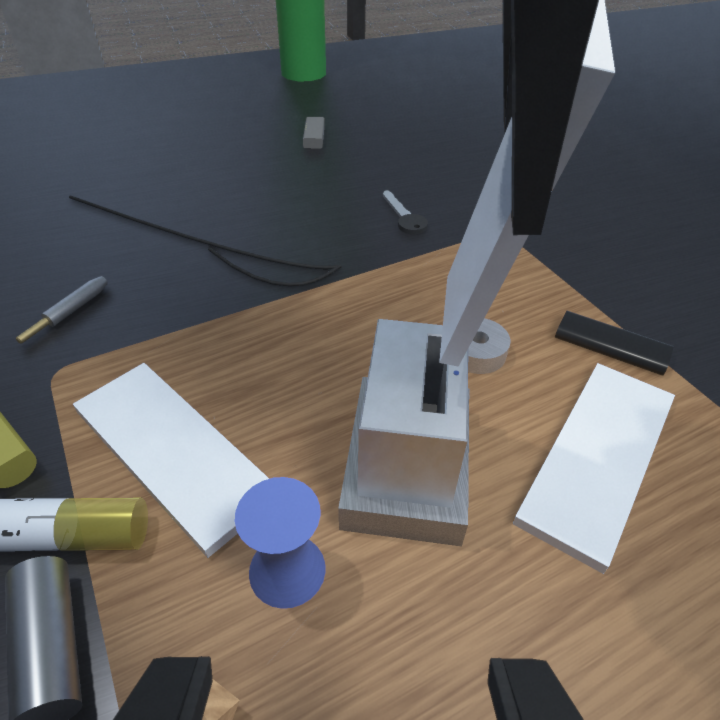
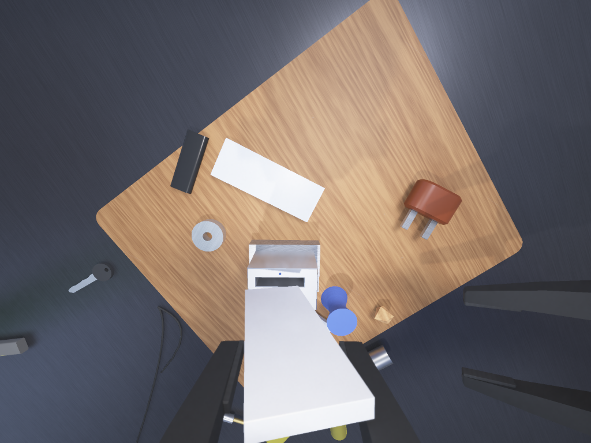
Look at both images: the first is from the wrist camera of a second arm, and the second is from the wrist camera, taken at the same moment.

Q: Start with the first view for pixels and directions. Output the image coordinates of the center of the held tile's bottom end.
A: x=452, y=319

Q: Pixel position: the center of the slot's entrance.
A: x=436, y=371

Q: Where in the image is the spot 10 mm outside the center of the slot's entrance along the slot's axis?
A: x=439, y=351

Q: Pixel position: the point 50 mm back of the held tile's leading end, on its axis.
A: x=503, y=209

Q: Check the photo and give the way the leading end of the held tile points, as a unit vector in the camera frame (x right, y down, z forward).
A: [-0.13, 0.52, 0.84]

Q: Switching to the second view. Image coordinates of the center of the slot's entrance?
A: x=280, y=282

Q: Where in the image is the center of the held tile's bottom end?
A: x=272, y=292

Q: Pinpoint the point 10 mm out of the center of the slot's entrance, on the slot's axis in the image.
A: x=279, y=288

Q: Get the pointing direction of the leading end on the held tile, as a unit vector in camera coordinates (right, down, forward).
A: [-0.21, -0.05, 0.98]

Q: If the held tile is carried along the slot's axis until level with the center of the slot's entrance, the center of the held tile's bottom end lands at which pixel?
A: x=274, y=278

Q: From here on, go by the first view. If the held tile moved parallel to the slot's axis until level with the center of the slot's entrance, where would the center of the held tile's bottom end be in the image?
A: x=445, y=363

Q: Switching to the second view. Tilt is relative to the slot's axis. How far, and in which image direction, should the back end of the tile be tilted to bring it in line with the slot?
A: 10° to the left

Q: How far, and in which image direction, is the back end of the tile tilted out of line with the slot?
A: 10° to the right

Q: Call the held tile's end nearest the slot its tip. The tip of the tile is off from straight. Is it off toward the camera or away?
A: away

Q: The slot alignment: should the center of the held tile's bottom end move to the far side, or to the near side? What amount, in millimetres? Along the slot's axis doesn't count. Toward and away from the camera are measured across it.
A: far side, 2.4 mm

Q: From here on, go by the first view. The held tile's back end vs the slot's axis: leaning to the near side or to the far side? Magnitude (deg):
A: near side, 11 deg

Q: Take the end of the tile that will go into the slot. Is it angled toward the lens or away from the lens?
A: Away from the lens

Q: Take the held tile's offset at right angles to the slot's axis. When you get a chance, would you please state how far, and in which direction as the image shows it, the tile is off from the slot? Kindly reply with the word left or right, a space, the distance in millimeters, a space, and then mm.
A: right 2.7 mm

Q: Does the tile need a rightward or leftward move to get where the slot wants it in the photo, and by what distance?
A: Leftward, 2.7 mm
